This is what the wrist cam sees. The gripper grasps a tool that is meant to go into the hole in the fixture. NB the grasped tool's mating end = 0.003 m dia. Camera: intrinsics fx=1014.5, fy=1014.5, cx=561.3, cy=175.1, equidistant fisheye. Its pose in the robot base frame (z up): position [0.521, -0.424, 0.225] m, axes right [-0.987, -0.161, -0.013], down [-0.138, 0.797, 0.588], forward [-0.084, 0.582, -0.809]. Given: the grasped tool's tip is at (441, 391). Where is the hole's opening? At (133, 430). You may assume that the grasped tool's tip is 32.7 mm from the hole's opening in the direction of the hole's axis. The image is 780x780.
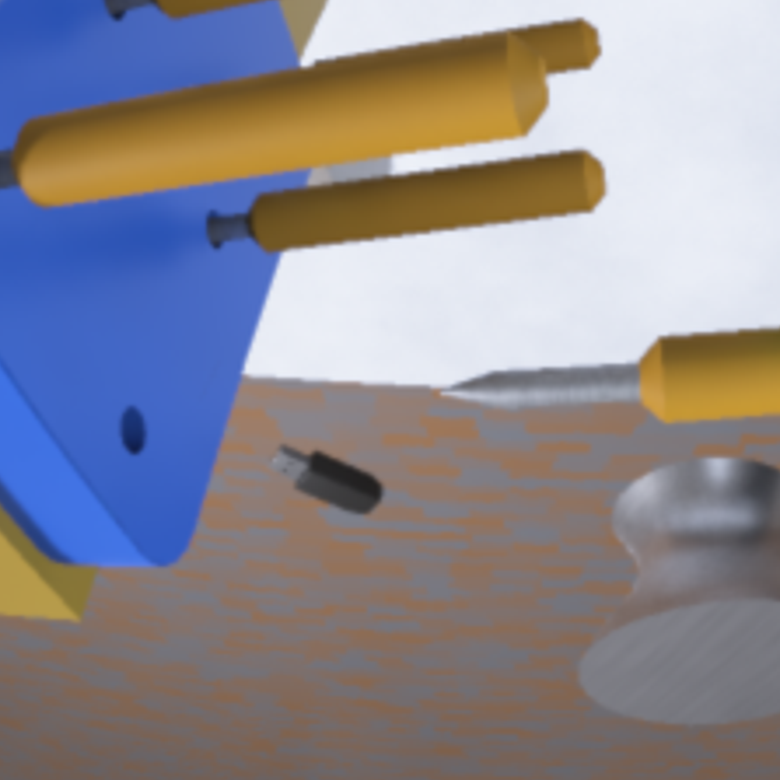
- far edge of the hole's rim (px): (145, 429)
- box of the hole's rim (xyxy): [120, 406, 146, 454]
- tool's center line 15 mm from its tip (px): (626, 381)
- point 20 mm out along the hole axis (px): (322, 419)
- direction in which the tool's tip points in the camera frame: [-1.00, 0.07, 0.07]
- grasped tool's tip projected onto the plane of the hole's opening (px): (101, 414)
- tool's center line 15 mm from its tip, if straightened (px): (625, 372)
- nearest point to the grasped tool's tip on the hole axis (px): (459, 408)
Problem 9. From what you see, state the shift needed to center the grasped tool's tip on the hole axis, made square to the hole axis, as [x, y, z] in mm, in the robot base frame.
[-1.7, 4.9, -2.6]
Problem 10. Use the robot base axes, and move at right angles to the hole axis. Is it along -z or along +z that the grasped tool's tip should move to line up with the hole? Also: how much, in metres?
0.003 m -z
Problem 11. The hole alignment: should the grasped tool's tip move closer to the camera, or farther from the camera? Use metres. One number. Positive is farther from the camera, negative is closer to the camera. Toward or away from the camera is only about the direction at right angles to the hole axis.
0.006
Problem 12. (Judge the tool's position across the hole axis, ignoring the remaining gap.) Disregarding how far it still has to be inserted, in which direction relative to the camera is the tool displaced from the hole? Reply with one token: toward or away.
toward
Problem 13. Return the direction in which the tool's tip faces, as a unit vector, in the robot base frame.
[0.97, 0.26, 0.00]
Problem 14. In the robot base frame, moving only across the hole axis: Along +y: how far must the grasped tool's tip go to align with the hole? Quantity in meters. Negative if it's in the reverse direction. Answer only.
0.005
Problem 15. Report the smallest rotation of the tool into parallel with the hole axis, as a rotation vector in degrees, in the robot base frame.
[0, 0, 4]
